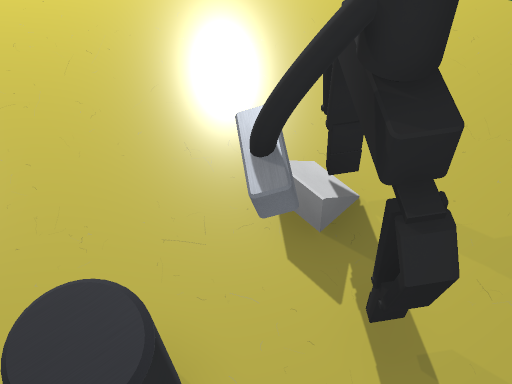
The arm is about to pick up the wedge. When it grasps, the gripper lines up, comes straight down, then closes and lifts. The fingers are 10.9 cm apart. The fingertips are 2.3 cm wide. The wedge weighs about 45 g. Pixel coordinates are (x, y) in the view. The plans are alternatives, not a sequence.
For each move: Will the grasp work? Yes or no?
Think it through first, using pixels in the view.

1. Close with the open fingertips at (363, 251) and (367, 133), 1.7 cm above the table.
Way in: clear.
Between the pads: nothing. They close 0.1 cm to the side of it.
Answer: No

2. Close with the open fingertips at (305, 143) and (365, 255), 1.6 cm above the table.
Way in: clear.
The fingers overlap it by 2.2 cm from their tips.
Width at the pads: 5.2 cm
Once gripped, the pads press on it about 20° from head-on.
Weight: about 45 g
Center of mass: (311, 190), 1.1 cm horizontally from the middle of where it's gripped
The pads can hold that.
Answer: Yes
